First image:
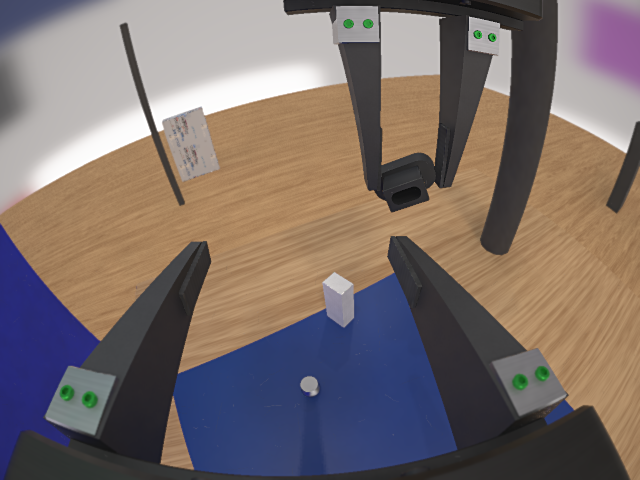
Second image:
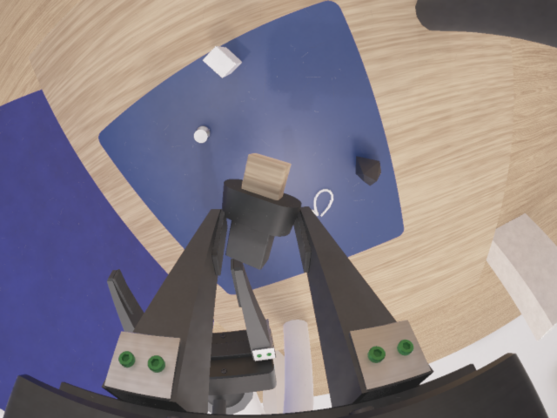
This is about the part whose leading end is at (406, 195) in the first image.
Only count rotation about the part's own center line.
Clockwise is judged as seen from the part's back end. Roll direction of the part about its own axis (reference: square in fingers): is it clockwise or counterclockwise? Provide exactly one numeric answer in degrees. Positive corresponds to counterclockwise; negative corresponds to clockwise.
-22.5
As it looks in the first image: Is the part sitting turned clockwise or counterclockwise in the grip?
counterclockwise
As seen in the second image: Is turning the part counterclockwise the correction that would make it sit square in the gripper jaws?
yes
